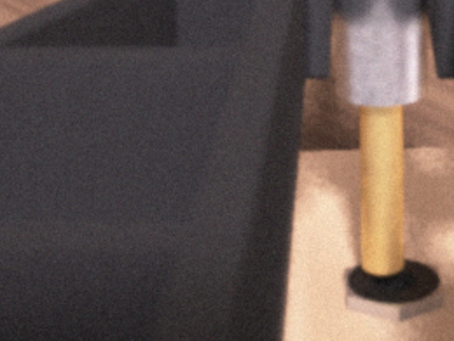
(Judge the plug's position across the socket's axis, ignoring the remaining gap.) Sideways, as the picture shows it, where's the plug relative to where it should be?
Too far left
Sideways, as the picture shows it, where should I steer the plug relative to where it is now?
Further right
